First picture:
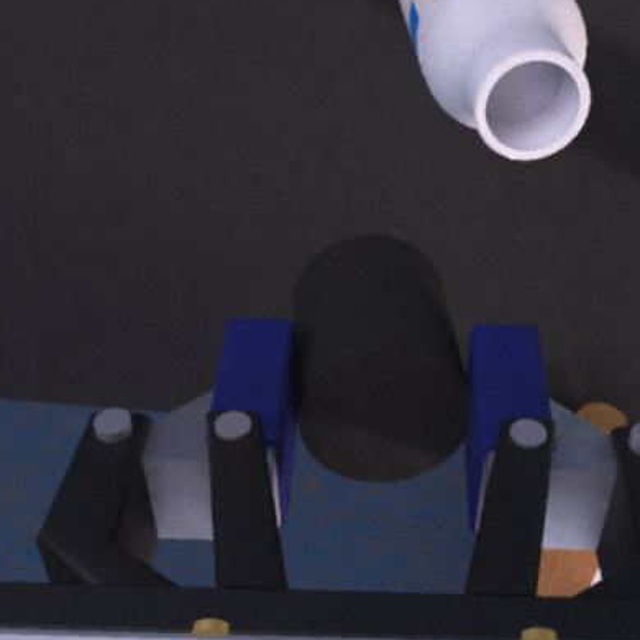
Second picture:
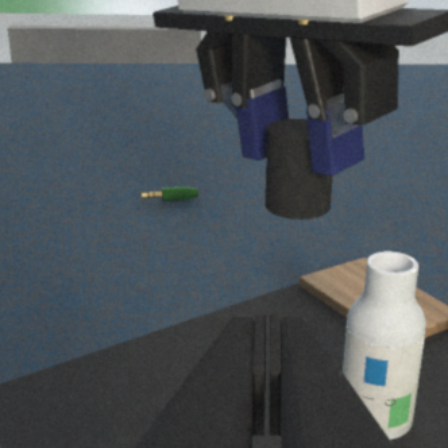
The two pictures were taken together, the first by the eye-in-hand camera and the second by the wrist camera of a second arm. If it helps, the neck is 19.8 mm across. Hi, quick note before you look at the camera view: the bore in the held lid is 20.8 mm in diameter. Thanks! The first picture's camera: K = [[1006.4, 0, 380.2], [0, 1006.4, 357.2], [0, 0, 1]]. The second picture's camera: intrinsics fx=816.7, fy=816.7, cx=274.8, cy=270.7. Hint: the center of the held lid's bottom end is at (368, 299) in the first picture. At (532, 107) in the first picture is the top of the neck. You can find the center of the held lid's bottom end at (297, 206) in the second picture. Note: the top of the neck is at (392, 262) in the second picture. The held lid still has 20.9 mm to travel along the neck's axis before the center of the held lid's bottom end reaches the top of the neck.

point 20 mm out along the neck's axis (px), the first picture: (560, 159)
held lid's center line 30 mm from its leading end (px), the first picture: (385, 417)
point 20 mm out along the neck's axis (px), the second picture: (398, 214)
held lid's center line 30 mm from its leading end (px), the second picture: (301, 129)
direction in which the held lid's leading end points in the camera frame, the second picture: [-0.03, 0.89, 0.46]
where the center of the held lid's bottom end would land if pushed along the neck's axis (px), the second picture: (295, 256)
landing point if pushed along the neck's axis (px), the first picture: (359, 235)

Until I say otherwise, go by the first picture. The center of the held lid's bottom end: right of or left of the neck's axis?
left

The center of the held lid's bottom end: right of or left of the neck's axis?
left
